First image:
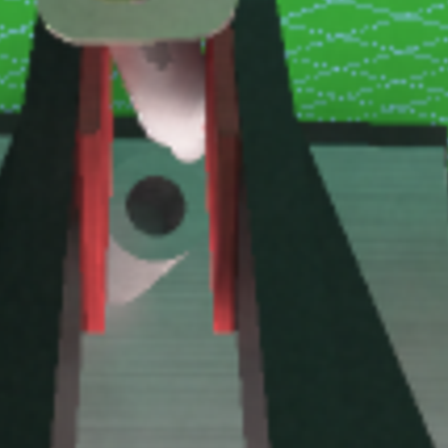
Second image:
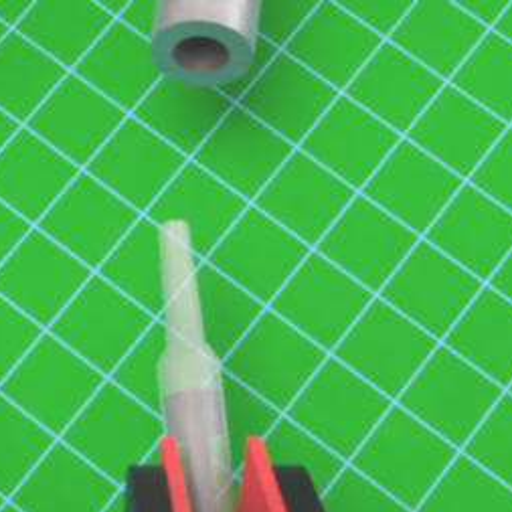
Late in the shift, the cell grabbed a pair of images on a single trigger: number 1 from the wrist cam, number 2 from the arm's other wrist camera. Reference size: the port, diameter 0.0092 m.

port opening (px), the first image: (156, 205)
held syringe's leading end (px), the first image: (188, 144)
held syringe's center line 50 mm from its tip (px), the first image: (158, 53)
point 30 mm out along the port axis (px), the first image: (189, 166)
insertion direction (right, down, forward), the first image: [-0.14, 0.37, 0.92]
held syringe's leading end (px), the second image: (173, 227)
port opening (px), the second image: (200, 55)
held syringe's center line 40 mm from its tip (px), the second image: (199, 472)
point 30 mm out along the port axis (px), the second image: (175, 229)
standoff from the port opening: 28.0 mm
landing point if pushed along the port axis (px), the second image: (196, 68)
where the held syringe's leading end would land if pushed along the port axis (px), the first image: (157, 182)
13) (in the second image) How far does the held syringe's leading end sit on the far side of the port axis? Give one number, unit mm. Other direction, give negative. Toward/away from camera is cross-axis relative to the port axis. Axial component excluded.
3.5
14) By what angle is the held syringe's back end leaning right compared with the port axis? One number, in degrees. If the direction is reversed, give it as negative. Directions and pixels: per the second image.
13
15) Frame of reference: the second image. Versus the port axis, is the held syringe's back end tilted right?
yes
